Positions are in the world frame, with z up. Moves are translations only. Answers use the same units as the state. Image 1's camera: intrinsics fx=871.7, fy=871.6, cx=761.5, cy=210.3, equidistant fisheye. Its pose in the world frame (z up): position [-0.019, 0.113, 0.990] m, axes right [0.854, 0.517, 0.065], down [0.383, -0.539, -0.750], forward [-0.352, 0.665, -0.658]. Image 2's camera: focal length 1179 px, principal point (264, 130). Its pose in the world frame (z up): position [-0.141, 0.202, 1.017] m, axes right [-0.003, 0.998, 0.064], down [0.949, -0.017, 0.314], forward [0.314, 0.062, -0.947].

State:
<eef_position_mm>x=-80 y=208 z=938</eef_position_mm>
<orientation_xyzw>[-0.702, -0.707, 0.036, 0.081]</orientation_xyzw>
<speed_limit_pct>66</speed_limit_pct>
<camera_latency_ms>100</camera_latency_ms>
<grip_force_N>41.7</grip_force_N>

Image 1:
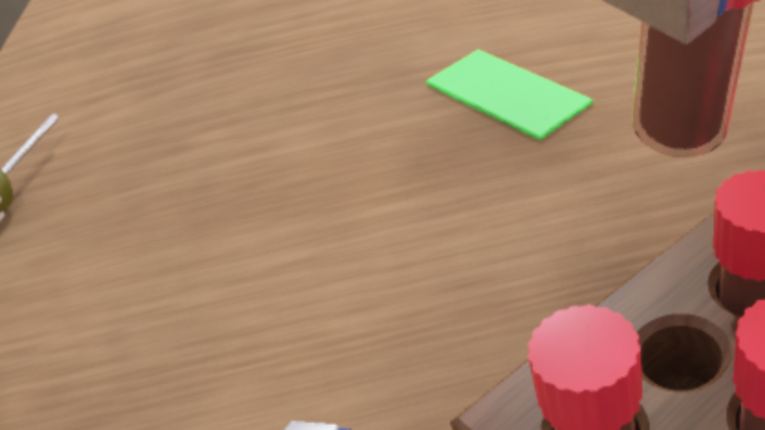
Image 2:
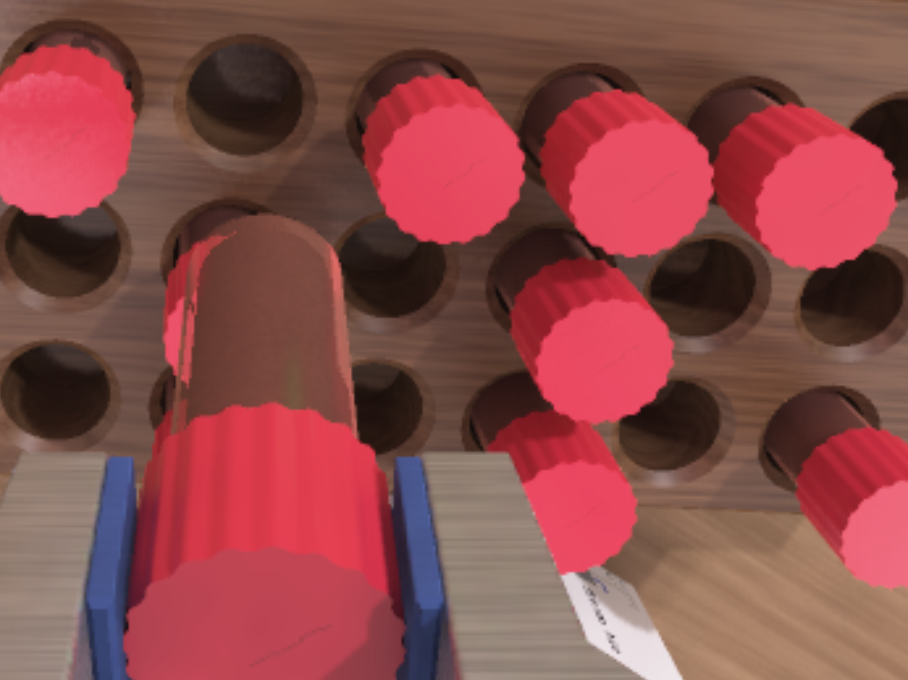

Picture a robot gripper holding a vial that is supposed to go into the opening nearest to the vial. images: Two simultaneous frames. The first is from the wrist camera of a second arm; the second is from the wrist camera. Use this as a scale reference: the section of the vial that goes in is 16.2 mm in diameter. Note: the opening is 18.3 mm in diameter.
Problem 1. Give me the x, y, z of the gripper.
x=-80 y=208 z=938
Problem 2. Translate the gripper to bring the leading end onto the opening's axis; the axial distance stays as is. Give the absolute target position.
x=-80 y=209 z=938
